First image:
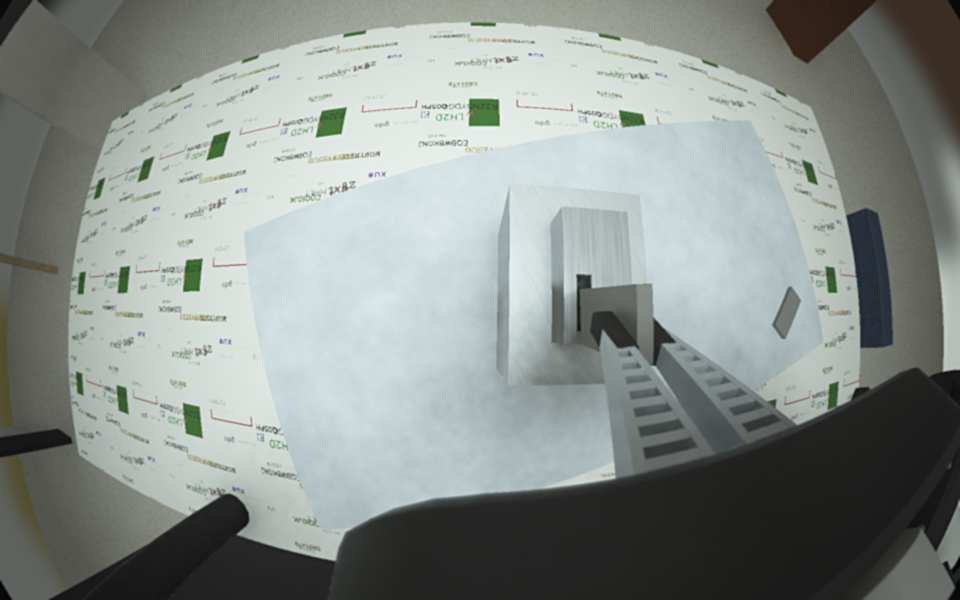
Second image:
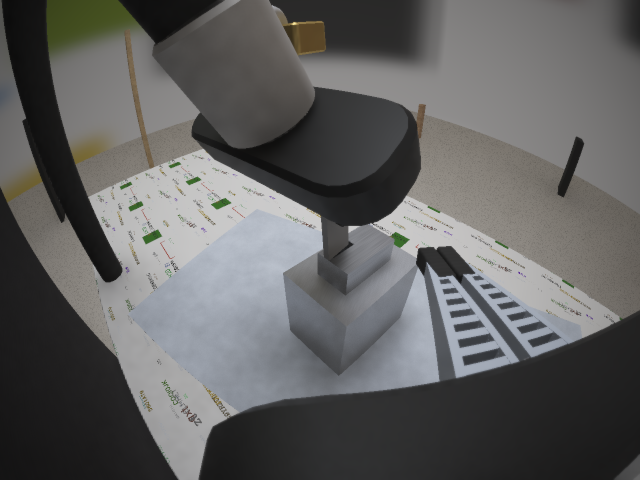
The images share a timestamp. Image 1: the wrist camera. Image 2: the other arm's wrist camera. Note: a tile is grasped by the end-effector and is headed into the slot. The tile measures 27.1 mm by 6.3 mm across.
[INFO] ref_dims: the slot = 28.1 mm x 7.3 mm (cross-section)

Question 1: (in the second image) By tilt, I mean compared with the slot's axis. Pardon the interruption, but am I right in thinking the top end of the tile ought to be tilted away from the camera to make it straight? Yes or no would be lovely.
Yes
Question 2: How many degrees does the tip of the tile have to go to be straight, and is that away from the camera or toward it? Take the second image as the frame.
5°, toward the camera
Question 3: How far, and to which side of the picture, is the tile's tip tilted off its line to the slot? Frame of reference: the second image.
4° to the right
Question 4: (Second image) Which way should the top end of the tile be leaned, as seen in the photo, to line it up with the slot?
Right
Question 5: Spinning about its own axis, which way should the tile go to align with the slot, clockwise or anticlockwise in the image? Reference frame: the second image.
It should go clockwise.
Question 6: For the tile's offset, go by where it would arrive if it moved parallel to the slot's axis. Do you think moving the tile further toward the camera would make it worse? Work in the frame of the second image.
Yes
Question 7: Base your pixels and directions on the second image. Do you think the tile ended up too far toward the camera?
Yes
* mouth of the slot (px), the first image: x=584, y=303
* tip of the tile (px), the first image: x=586, y=316
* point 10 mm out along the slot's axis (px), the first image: x=591, y=301
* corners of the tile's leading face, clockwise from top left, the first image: x=579, y=289, x=591, y=288, x=592, y=343, x=580, y=344
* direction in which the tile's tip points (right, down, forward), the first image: [-0.02, 0.00, 1.00]
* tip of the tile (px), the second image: x=336, y=250
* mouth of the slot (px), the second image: x=341, y=248
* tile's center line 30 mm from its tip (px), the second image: x=335, y=226
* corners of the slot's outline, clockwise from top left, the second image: x=327, y=253, x=348, y=240, x=353, y=244, x=333, y=257
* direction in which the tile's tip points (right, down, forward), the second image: [0.06, 0.73, 0.68]
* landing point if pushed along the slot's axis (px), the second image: x=336, y=252
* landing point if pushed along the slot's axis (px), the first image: x=585, y=316
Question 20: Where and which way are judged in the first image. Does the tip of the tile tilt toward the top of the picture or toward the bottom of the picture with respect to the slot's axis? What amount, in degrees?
up, 6 degrees
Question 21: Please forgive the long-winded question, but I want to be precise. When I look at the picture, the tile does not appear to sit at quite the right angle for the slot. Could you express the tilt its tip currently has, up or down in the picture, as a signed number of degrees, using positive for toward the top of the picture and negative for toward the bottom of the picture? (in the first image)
+6°
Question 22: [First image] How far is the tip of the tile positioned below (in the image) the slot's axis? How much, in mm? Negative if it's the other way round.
7
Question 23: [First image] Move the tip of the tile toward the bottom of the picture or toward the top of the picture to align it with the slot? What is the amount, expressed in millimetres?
up, 7 mm
